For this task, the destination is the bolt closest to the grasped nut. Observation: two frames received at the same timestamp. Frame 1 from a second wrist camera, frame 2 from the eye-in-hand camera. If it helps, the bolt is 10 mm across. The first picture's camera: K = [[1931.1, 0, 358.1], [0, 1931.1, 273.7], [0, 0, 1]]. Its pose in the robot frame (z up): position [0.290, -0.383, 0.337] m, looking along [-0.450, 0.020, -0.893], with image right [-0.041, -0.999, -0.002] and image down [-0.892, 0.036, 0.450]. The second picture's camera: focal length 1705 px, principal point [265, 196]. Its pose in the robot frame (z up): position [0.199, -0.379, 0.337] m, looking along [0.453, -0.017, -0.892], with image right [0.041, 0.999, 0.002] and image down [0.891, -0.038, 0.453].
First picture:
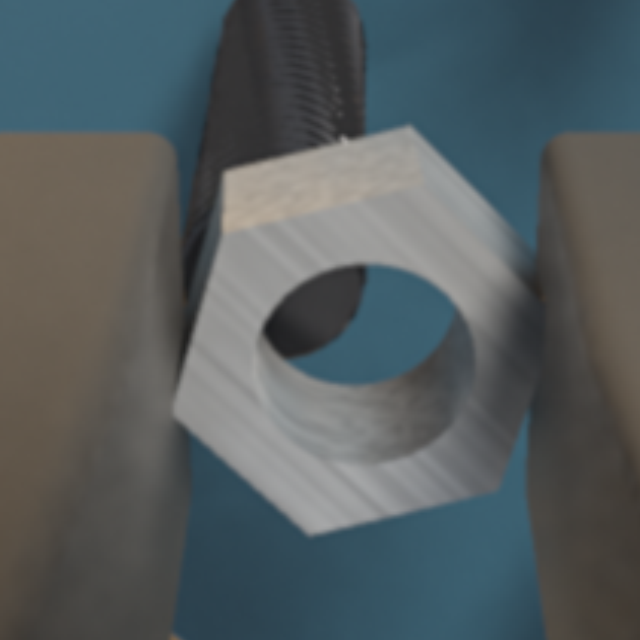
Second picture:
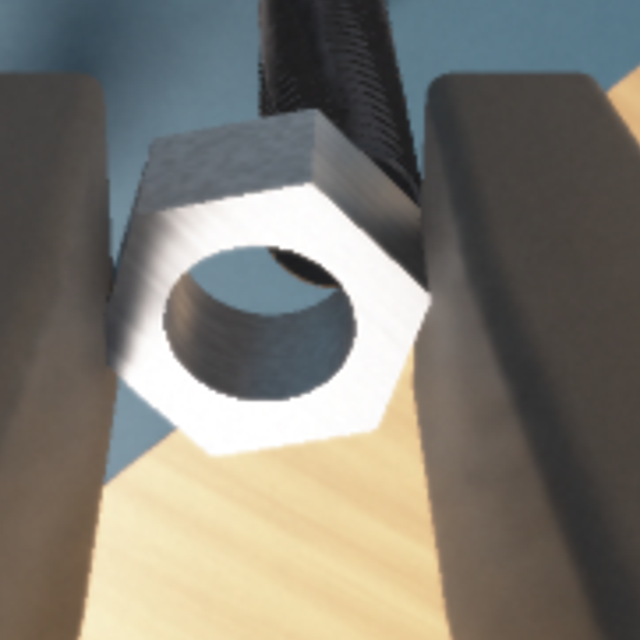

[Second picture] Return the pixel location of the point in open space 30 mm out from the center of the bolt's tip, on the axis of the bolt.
[371, 547]
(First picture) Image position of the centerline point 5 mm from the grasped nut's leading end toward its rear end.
[360, 334]
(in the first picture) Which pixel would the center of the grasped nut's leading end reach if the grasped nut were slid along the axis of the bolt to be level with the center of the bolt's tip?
[355, 276]
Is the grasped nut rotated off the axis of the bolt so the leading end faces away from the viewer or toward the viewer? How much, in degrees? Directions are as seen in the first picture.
4° away
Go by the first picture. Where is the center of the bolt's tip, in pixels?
[271, 281]
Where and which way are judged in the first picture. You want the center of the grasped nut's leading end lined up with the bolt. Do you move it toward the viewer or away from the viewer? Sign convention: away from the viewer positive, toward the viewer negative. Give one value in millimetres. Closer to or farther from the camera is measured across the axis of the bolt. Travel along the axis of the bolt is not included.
+0.6
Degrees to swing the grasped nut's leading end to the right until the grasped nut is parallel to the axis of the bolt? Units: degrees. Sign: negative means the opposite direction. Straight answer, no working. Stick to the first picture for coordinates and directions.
+3
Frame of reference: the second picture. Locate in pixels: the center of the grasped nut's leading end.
[267, 240]
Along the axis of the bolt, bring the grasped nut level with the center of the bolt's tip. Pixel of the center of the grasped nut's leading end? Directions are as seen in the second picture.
[267, 225]
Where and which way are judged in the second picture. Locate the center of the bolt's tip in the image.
[341, 220]
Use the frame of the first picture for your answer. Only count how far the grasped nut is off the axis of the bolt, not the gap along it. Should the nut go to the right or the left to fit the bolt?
It should go to the left.
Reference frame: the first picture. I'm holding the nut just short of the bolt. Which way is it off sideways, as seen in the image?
Right.
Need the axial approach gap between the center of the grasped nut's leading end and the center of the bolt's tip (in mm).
1.9
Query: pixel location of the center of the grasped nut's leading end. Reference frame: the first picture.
[355, 293]
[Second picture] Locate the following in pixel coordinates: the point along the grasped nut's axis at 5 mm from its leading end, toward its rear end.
[263, 289]
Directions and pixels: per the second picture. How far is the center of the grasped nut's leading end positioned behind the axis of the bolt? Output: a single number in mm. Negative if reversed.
+0.1
